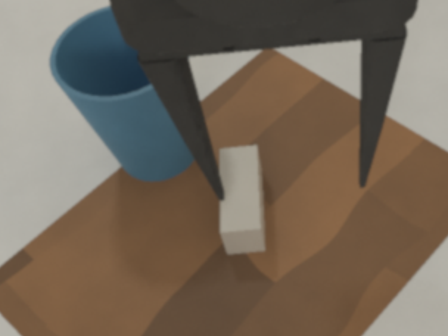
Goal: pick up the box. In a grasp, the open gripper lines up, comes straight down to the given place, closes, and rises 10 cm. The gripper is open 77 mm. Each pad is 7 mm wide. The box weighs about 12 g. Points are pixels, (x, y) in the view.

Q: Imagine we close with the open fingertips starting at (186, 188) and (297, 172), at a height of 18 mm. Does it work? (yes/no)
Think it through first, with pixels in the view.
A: Way in: clear.
The fingers overlap it by 11 mm from their tips.
Width at the pads: 25 mm
Once gripped, the pads press on it head-on.
Weight: about 12 g
Center of mass: (242, 199), 13 mm horizontally from the middle of where it's gripped
The pads can hold that.
Answer: yes
